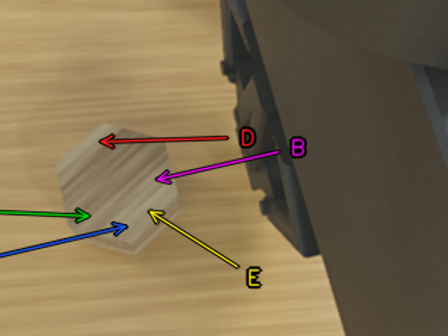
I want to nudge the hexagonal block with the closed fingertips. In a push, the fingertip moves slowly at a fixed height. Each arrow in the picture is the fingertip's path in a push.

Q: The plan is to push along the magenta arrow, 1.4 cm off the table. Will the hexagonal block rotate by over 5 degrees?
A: No.
